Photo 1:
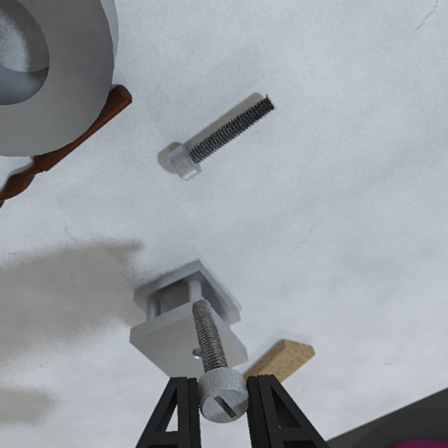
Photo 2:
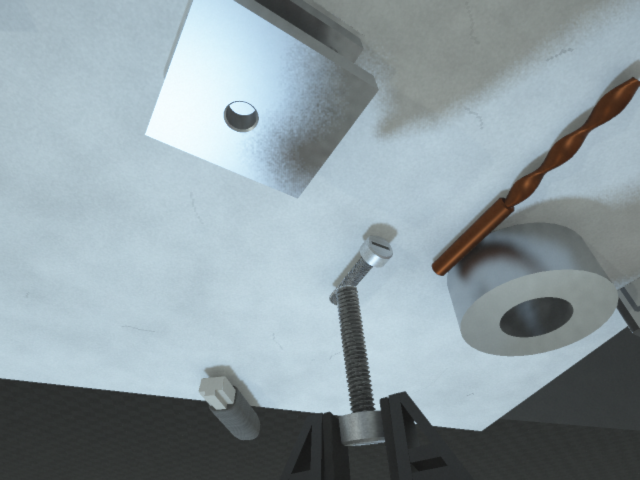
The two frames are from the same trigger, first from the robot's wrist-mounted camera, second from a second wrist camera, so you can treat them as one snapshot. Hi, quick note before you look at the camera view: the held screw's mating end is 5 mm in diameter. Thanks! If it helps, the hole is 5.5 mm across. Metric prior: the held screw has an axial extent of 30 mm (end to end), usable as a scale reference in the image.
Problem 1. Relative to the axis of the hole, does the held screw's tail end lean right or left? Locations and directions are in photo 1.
Right
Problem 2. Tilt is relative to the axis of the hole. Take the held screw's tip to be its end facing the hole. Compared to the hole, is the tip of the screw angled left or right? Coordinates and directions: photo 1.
Left.
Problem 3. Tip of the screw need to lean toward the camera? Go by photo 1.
Yes
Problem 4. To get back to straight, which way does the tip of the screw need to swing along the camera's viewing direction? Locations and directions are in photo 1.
Toward the camera
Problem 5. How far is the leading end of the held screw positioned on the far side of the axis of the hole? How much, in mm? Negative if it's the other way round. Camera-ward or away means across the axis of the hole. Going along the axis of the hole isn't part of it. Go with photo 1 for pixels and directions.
-39.3
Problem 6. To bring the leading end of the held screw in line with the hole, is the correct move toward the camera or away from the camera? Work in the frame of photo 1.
Away
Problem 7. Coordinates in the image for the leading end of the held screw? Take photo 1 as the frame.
(200, 306)
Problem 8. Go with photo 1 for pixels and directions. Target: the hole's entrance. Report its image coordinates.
(200, 353)
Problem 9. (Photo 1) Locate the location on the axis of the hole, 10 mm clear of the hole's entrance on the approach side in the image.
(202, 379)
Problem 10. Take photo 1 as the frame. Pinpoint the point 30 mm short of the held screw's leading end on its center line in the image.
(225, 404)
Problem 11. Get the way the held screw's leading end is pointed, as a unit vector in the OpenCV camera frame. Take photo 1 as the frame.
[-0.10, -0.39, 0.91]
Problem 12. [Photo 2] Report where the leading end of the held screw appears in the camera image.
(346, 289)
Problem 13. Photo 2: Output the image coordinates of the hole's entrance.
(241, 117)
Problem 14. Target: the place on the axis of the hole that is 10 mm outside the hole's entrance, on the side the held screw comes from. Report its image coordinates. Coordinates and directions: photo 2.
(237, 149)
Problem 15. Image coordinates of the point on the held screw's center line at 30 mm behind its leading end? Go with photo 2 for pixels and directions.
(367, 440)
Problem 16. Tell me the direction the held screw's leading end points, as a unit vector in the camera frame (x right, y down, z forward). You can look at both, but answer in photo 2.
[-0.10, -0.86, 0.51]
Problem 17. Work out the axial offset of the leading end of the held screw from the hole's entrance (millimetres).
14.3 mm
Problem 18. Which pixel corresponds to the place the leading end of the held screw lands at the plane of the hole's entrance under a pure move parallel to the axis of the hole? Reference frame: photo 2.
(339, 242)
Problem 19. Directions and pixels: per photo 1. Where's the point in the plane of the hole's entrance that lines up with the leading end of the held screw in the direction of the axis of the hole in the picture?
(197, 268)
